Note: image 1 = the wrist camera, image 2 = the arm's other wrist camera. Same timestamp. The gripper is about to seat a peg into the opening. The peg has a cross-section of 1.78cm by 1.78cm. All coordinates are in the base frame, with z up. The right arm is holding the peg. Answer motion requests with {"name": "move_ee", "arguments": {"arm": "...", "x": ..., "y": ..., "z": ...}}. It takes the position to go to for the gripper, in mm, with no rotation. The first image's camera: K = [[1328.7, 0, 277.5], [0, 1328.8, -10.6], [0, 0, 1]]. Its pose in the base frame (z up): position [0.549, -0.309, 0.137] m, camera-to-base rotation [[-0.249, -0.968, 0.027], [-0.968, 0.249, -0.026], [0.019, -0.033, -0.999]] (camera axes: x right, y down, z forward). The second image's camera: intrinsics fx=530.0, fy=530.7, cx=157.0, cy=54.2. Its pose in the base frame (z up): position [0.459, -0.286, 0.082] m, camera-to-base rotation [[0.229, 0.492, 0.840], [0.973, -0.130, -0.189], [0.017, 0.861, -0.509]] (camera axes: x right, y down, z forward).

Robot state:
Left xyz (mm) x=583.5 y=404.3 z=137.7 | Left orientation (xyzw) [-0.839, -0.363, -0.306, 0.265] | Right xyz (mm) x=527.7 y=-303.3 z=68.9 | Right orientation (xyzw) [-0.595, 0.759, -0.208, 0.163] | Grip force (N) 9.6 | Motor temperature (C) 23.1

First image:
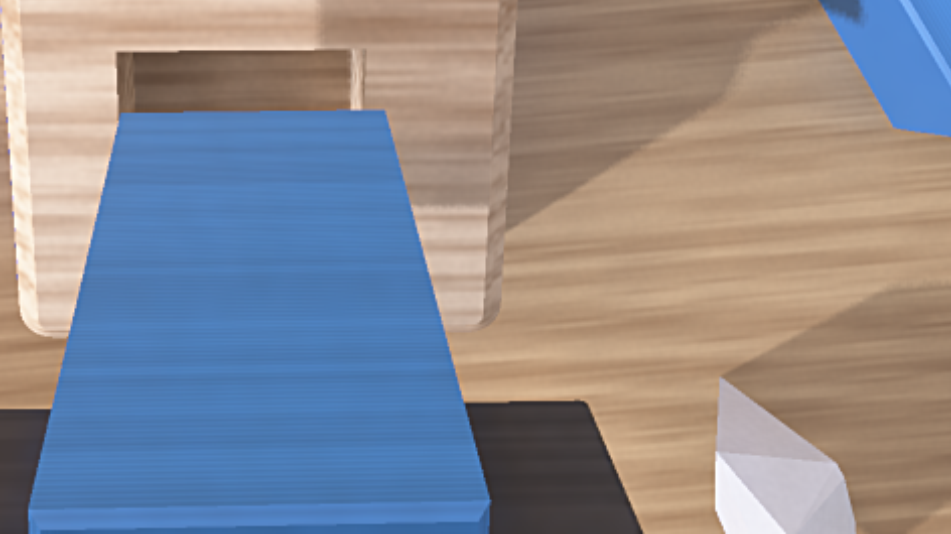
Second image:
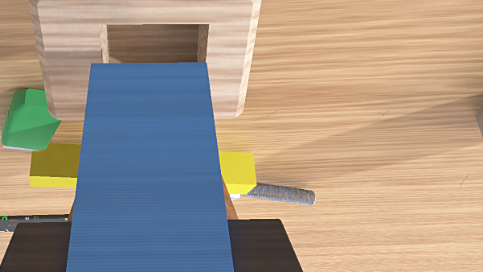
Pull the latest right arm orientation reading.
[-0.595, 0.759, -0.208, 0.163]
